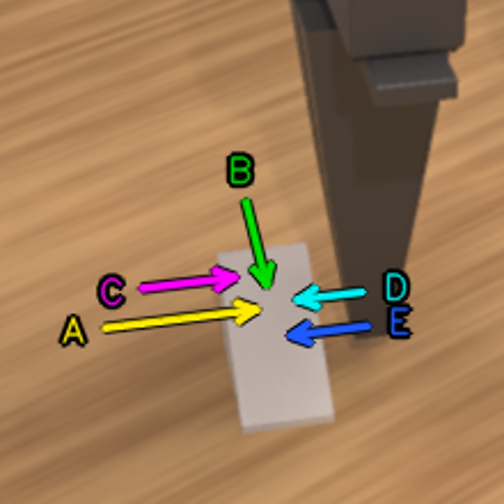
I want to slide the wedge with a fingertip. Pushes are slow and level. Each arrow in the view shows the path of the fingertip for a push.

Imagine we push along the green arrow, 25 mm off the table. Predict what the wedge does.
It slides along with almost no turn.

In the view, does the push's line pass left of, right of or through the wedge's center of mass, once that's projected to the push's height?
Through it

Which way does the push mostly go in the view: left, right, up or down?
down

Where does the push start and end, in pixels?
From (246, 201) to (266, 284)
